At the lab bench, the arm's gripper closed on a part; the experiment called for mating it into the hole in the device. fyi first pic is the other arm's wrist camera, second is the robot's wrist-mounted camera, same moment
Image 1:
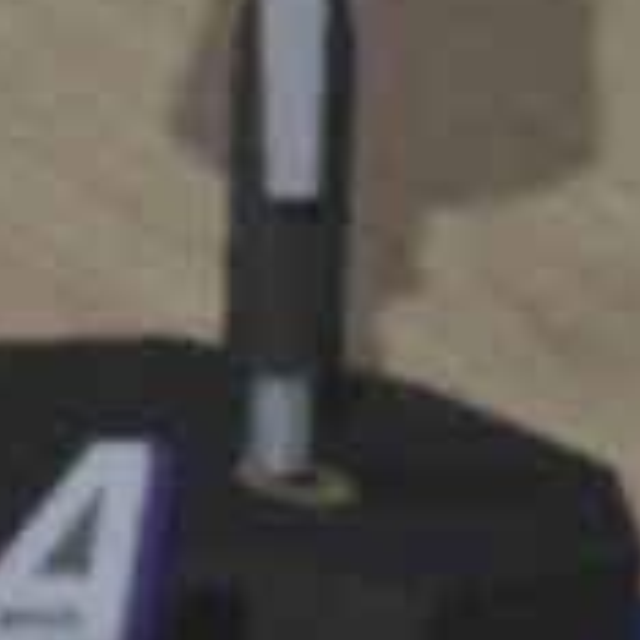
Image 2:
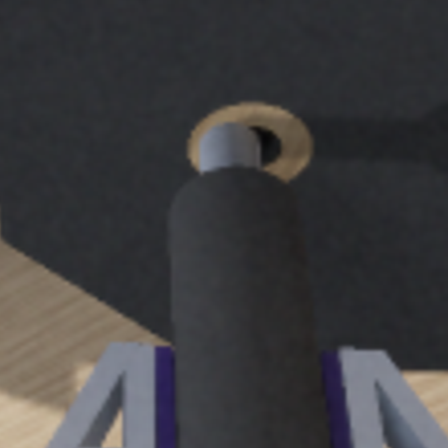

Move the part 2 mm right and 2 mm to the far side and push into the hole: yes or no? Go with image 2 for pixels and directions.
No. Tilt the part's tail end 8° to the far side, pivoting on its leading end. Then make that move, and push it straight in.
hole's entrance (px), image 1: [295, 480]
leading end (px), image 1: [278, 473]
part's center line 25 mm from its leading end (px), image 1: [288, 212]
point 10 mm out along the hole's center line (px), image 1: [315, 380]
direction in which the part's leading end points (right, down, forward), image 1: [-0.05, 0.99, 0.15]
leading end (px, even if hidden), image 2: [228, 141]
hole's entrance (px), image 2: [250, 147]
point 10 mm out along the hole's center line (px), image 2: [253, 228]
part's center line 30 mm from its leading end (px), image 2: [247, 373]
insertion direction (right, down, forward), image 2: [0.04, -0.72, 0.69]
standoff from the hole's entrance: 1 mm
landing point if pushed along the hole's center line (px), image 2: [228, 133]
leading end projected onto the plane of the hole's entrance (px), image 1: [276, 482]

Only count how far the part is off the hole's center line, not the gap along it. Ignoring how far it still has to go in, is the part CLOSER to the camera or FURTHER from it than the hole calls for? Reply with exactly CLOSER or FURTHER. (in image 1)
CLOSER

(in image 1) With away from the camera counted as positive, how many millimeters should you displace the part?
2 mm
